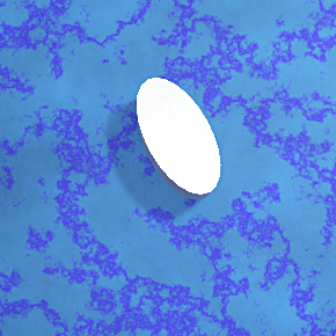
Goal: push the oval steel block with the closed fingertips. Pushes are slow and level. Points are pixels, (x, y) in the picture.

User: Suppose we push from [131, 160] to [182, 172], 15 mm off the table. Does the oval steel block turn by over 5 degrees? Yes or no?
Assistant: Yes
